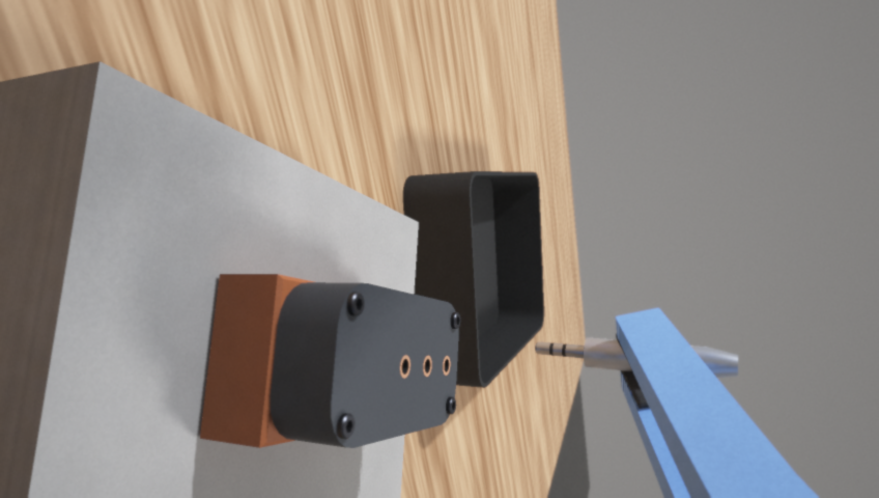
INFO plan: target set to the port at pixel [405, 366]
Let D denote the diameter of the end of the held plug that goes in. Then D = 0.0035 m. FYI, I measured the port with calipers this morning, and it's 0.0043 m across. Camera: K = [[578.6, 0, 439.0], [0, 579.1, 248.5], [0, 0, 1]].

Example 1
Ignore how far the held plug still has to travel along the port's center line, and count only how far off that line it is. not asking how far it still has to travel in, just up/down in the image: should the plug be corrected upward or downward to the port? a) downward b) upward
a

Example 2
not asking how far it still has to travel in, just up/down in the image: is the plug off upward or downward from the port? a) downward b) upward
b

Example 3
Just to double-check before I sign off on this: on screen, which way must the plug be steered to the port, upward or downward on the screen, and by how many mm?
Downward, 7.4 mm

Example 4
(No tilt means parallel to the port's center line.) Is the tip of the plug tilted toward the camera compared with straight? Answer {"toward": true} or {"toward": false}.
{"toward": false}

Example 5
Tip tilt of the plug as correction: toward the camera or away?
As correction, the tip should be tilted 2° toward the camera.

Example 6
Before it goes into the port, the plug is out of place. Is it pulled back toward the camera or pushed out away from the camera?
Pushed out

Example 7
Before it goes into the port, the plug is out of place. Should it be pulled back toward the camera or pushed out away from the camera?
Pulled back

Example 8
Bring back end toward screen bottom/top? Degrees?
Toward screen top, 2°

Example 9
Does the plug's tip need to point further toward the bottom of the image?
Yes

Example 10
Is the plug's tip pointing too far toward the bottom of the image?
No
